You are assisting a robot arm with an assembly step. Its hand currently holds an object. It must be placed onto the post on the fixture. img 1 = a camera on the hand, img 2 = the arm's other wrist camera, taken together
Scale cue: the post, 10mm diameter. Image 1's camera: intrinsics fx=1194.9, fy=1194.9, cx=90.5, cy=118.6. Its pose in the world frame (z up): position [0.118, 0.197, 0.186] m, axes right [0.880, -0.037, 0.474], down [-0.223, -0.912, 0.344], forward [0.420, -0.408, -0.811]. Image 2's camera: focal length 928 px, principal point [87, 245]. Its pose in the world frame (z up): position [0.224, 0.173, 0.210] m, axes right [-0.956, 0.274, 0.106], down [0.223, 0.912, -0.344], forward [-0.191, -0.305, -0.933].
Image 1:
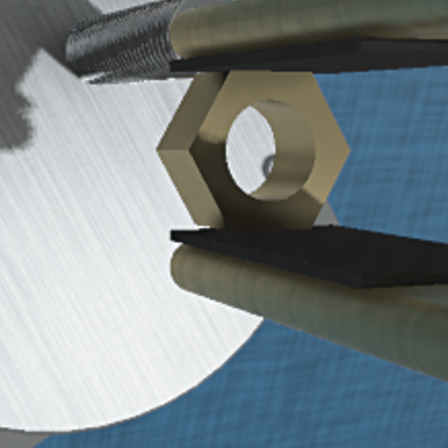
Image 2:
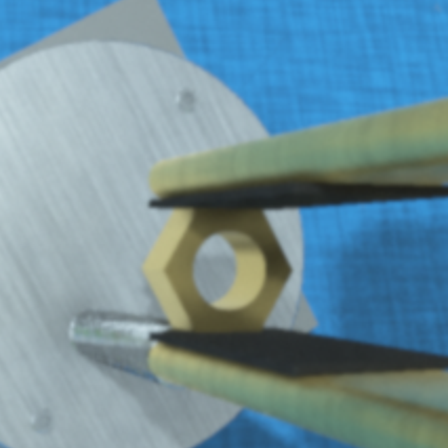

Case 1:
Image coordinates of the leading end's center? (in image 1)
[233, 149]

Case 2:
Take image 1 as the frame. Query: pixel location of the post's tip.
[209, 32]

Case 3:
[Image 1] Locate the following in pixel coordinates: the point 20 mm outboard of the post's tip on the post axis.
[294, 18]

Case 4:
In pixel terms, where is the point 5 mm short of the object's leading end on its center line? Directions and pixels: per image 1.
[255, 150]

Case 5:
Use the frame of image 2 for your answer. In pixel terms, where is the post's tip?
[182, 356]

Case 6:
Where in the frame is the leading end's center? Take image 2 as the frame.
[203, 268]

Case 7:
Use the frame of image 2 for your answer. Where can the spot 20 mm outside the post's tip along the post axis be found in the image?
[248, 374]

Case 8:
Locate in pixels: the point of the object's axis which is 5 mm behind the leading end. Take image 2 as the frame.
[218, 269]

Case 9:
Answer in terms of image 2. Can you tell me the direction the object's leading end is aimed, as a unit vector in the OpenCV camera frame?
[-0.28, -0.01, 0.96]

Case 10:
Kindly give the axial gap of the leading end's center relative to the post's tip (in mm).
6.6

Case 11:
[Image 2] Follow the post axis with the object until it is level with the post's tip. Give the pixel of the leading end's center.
[183, 267]

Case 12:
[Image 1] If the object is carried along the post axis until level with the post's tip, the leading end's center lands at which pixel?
[208, 148]

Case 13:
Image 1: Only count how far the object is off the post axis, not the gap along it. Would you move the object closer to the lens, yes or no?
No

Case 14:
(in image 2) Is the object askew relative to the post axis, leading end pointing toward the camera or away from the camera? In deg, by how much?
1.7° away
